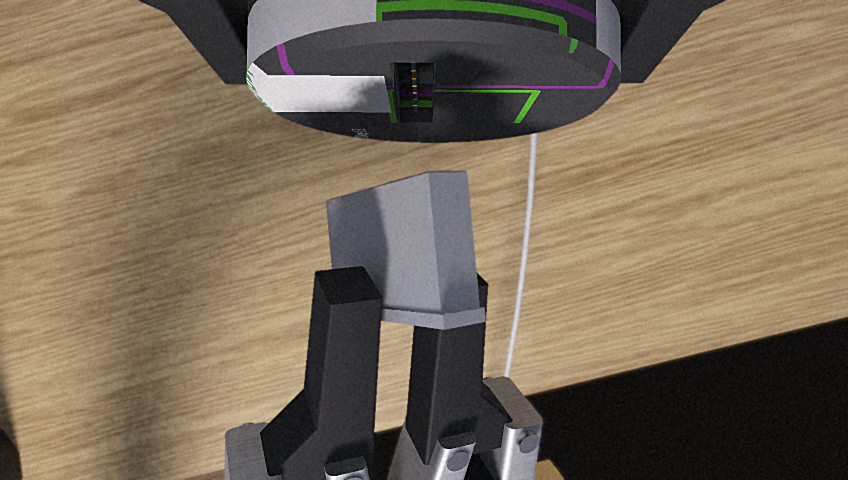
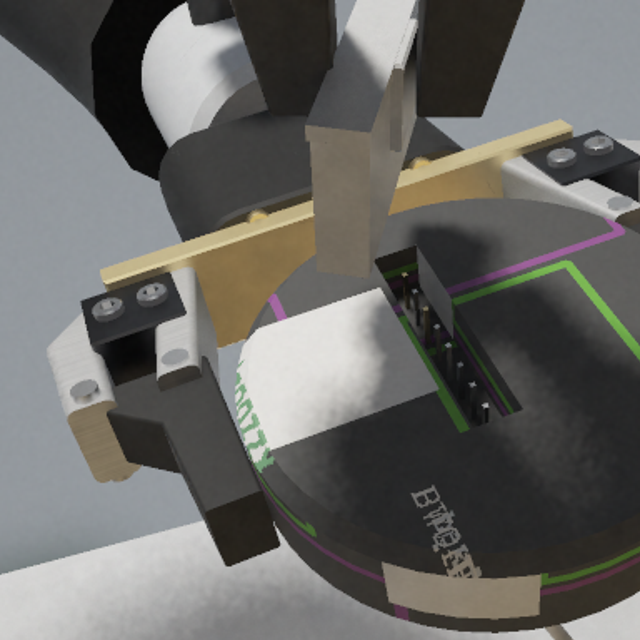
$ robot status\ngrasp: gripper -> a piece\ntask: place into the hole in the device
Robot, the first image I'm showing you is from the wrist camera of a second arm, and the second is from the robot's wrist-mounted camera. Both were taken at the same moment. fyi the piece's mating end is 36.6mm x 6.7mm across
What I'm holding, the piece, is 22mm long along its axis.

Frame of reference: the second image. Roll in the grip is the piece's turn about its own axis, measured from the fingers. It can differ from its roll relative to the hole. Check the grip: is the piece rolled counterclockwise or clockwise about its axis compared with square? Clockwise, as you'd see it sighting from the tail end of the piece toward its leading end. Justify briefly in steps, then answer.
Across its leading end, its midline runs from (347, 183) to (395, 189)
Square in the fingers, that would run from (347, 186) to (396, 187)
So it's rolled about 11° clockwise
So: clockwise
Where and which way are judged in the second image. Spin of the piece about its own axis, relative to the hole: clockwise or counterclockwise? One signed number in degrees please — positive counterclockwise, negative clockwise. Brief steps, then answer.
Across its leading end, its midline runs from (347, 183) to (395, 189)
Matched to the hole, that would run from (348, 192) to (394, 181)
So it's rolled about 32° clockwise
So: -32
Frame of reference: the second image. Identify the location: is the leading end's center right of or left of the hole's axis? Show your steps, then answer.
Leading end at (371, 186), hole at (442, 328)
Gap along the axis ≈ 18.8 mm
Pushed straight in, it lands at (384, 288)
Its miss has a component of 53.5 px left
Scale that way ≈ 6.78 px/mm
Offset = 53.5 / 6.78 = 7.9 mm
So: left
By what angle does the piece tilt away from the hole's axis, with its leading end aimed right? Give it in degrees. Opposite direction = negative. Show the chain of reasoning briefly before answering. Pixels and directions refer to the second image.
Leading end at (371, 186)
20 mm back along its center line: (372, 51)
If it were straight, that would be at (354, 51)
The difference has a component of 17.5 px right
At about 8.28 px/mm, that's 17.5 / 8.28 = 2.1 mm
Its tail end leans asin(2.1 / 20) = 6° that way, so its leading end points left
So: -6
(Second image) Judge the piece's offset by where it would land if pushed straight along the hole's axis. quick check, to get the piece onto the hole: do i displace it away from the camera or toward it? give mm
toward the camera, 9.7 mm
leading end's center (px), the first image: (386, 187)
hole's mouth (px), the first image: (414, 97)
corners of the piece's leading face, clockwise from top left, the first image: (325, 199), (428, 170), (467, 170), (357, 198)
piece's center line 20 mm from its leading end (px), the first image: (397, 306)
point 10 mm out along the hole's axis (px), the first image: (414, 149)
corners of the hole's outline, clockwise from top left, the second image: (372, 259), (416, 245), (523, 409), (472, 428)
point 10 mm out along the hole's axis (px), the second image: (438, 276)
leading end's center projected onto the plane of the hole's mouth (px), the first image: (387, 76)
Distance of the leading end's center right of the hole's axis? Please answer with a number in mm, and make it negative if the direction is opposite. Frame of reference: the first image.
-4.9
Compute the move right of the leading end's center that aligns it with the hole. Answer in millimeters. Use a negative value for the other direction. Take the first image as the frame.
4.9
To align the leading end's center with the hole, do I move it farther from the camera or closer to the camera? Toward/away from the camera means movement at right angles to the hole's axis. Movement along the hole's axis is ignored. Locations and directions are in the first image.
farther
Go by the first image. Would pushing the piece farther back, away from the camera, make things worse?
No
